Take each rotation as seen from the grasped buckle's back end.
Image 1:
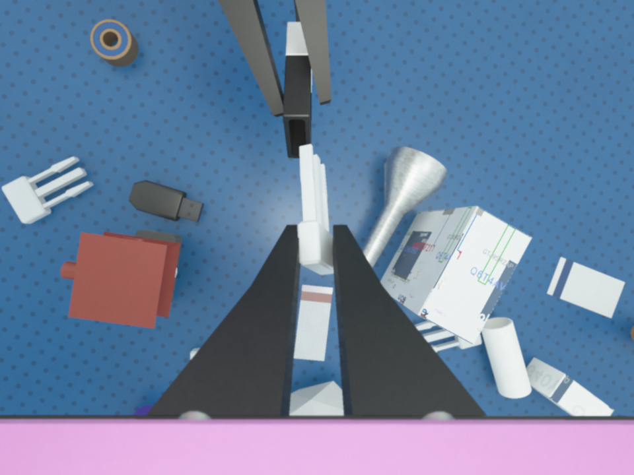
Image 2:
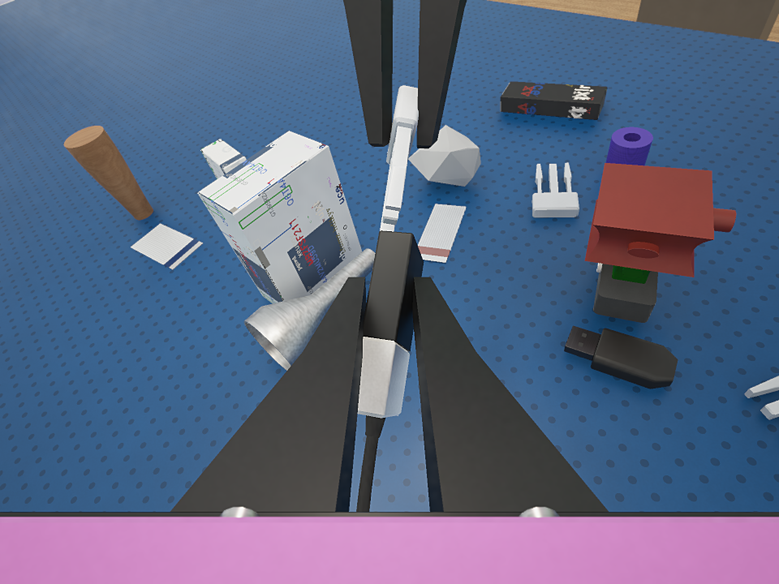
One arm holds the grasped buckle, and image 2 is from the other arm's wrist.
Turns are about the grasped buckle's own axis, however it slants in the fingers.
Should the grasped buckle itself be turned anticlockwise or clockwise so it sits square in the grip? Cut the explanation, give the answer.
Clockwise

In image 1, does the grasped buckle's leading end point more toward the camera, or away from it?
Away

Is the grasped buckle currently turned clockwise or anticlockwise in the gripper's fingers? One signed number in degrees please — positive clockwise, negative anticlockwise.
-17
